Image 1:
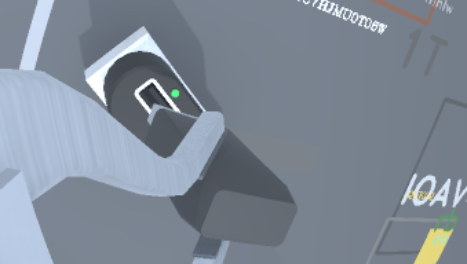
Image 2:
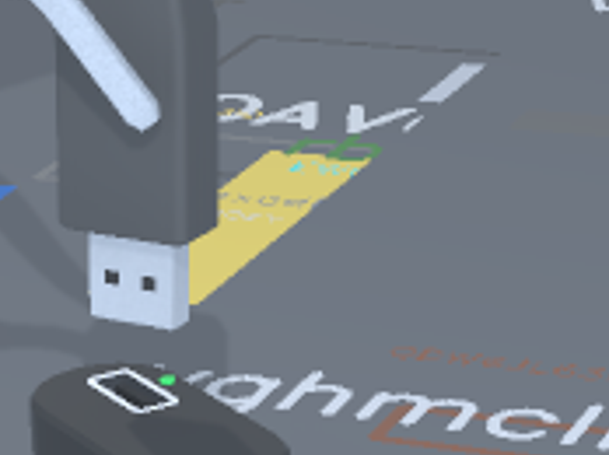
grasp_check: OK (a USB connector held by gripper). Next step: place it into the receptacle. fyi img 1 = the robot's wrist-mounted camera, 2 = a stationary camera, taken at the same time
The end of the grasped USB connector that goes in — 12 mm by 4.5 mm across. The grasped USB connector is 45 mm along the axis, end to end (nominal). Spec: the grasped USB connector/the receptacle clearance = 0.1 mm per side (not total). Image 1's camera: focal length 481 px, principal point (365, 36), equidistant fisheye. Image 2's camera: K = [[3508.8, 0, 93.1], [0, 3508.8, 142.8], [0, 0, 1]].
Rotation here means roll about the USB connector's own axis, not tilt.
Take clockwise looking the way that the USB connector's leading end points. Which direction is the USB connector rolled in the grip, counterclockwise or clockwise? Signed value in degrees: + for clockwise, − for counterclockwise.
29.3
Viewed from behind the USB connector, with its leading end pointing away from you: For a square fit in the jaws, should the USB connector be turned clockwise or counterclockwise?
Counterclockwise
